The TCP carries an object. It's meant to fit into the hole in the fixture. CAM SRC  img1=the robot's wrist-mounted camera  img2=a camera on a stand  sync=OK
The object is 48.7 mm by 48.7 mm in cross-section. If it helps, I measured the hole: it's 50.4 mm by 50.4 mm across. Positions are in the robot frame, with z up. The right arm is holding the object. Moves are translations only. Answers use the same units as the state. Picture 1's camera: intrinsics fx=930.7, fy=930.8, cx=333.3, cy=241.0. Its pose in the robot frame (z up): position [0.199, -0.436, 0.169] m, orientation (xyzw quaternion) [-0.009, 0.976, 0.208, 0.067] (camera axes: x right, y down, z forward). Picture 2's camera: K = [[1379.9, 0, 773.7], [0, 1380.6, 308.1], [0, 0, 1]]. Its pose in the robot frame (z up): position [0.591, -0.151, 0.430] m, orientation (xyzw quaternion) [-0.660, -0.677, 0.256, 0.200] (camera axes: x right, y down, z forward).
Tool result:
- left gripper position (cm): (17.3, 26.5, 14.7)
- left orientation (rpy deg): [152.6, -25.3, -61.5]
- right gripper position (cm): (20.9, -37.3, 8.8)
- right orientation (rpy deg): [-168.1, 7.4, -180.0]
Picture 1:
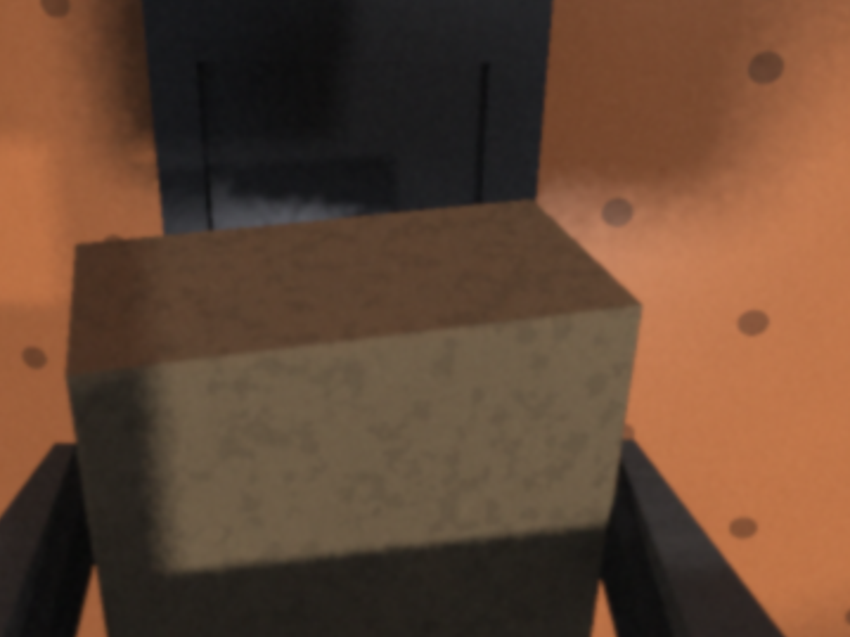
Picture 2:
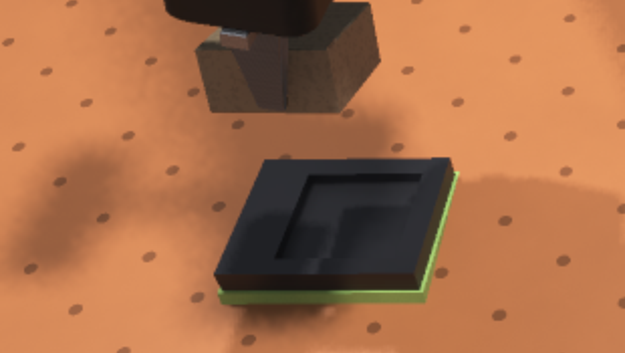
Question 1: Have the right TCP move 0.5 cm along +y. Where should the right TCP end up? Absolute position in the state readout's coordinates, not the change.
(20.9, -36.8, 8.8)
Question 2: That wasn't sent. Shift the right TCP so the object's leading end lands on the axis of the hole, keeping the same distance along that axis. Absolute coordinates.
(21.0, -37.3, 8.8)
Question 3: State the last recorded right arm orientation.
[-168.1, 7.4, -180.0]
